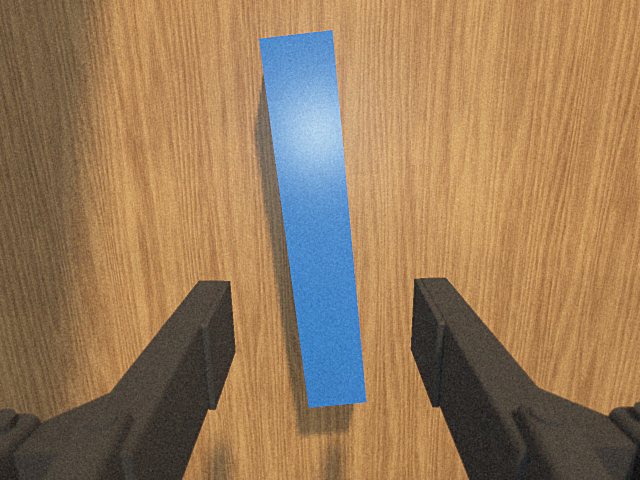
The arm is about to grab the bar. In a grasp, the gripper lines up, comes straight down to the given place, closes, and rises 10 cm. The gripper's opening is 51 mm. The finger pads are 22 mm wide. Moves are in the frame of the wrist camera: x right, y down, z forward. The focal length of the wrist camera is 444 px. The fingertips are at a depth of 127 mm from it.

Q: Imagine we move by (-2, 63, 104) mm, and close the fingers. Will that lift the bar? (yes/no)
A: no

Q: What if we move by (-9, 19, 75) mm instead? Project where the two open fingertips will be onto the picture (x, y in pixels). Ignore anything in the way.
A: (244, 330) and (357, 329)

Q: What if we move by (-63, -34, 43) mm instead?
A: (89, 209) and (223, 207)
